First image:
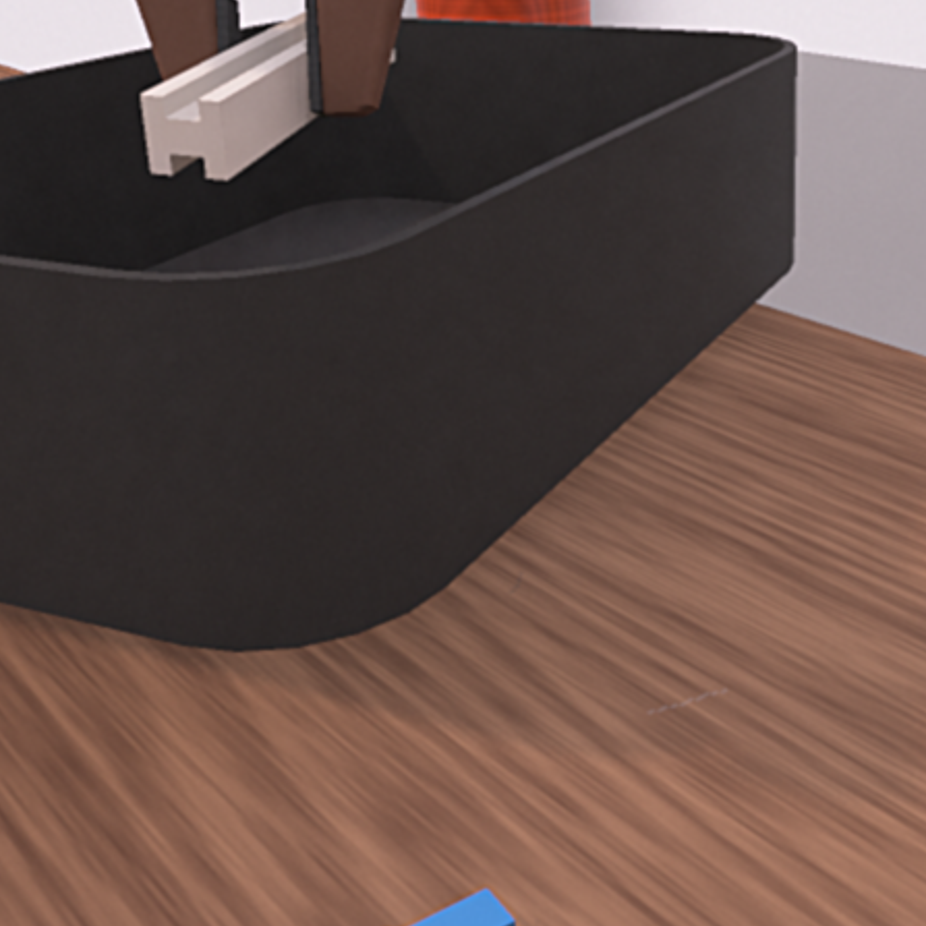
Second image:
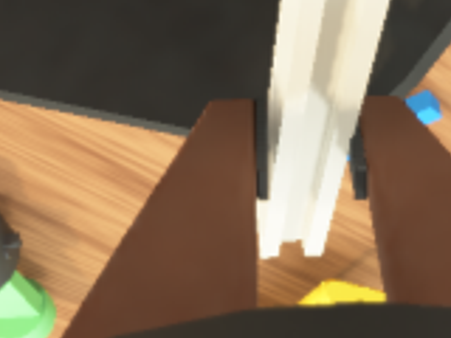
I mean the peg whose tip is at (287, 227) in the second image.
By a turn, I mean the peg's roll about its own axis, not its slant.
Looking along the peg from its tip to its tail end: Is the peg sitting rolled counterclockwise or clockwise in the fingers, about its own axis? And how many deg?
Clockwise, 5°

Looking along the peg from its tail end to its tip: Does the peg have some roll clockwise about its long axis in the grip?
No
